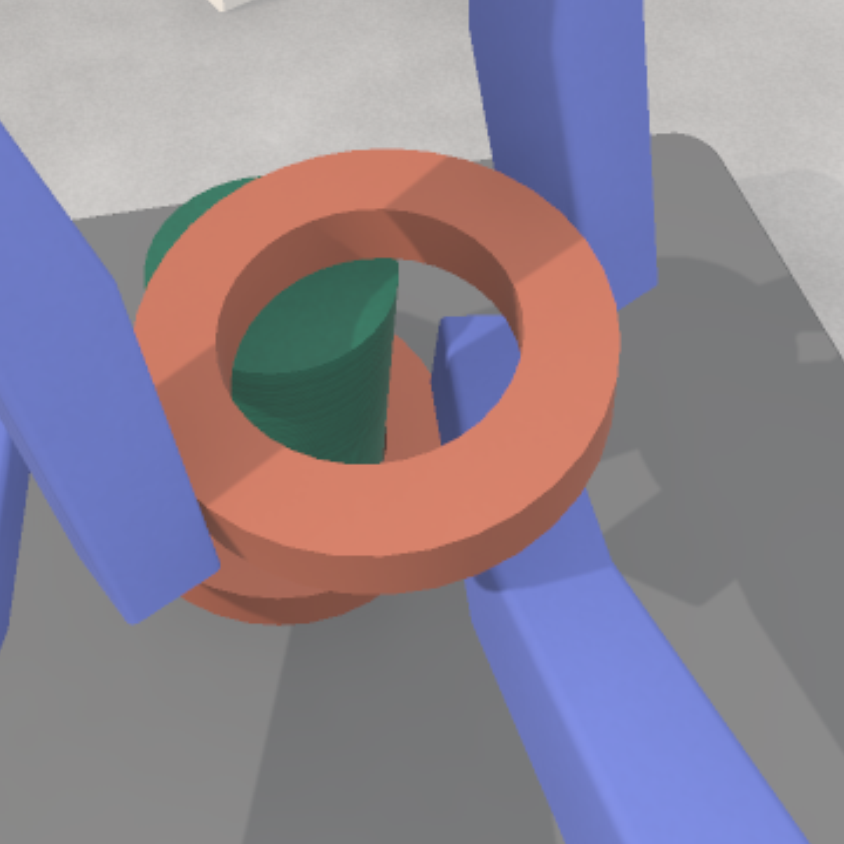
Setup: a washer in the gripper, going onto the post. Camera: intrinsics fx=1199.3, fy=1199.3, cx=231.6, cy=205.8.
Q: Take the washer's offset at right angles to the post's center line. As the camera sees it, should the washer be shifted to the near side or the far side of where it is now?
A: the far side

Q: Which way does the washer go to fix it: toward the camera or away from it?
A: Away from the camera, 13 mm.

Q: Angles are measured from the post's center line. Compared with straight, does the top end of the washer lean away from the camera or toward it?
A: toward

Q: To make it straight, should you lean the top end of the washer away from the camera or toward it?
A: away

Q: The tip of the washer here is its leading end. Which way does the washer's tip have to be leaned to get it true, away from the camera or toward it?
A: Toward

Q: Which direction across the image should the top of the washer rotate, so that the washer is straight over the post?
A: Right

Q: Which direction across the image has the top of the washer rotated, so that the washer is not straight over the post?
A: Left

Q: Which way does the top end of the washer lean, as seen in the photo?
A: Left

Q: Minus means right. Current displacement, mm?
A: -9 mm
